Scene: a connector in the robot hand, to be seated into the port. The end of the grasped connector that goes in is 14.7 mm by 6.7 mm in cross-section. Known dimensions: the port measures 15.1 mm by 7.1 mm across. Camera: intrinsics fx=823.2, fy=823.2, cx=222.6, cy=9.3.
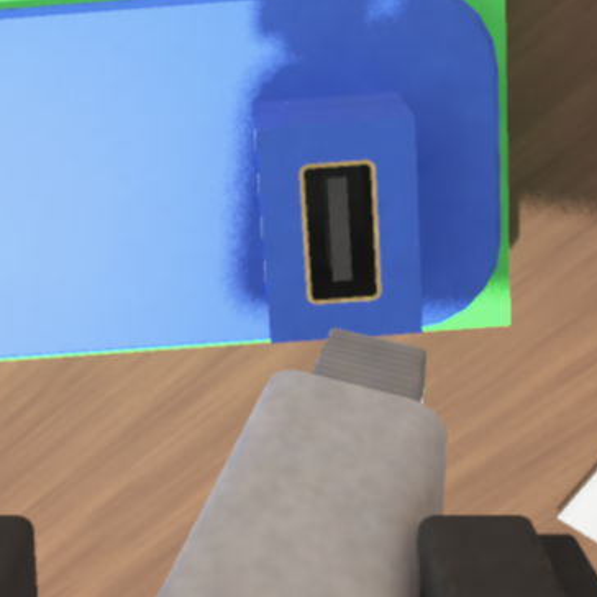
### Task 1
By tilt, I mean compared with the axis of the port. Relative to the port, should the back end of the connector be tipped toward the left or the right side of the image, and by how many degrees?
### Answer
Toward the right side, 22 degrees
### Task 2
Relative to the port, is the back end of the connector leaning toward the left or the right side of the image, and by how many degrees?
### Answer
Toward the left side, 22 degrees
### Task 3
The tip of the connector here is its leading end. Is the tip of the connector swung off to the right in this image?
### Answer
Yes.
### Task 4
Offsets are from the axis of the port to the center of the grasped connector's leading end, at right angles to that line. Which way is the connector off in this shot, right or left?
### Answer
It's off to the left.
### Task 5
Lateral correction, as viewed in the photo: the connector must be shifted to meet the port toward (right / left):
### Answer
Right
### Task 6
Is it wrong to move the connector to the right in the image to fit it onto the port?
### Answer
No
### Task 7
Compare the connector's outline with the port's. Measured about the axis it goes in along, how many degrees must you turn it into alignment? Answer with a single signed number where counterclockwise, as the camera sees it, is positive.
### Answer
+4 degrees
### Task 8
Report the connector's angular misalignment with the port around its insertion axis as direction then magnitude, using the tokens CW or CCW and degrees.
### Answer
CW 4
